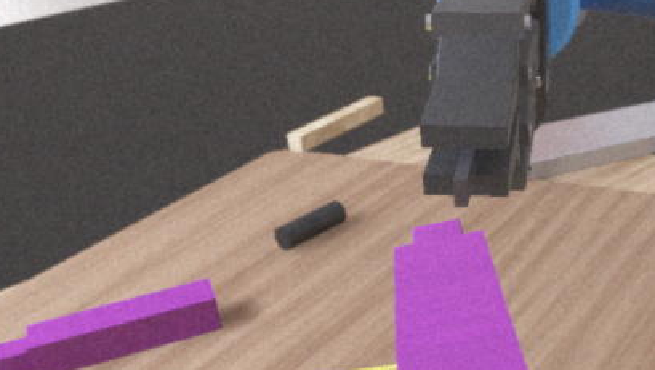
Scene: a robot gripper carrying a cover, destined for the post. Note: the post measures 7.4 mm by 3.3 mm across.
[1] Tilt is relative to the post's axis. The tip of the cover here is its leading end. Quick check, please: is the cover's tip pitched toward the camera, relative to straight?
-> No
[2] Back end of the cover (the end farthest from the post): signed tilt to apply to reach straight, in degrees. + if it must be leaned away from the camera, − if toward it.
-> 16°
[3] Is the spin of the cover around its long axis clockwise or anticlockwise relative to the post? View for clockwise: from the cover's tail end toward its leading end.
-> Anticlockwise
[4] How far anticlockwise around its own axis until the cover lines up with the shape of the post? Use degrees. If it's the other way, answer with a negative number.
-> -8
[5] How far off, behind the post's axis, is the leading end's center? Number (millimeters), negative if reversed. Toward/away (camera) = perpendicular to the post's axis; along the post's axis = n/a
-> -20
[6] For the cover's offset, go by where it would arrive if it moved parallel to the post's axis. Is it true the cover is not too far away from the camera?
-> Yes
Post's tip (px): [460, 193]
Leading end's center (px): [442, 256]
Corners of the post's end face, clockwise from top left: [452, 179], [466, 180], [467, 207], [454, 207]
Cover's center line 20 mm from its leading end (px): [449, 296]
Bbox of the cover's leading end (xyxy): [411, 217, 472, 294]
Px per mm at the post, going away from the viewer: 3.7
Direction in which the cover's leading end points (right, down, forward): [-0.15, -0.22, 0.96]
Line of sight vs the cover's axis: 19°
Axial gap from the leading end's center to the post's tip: 60 mm
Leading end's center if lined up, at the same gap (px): [419, 345]
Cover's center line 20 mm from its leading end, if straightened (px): [424, 323]
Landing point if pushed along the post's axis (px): [479, 119]
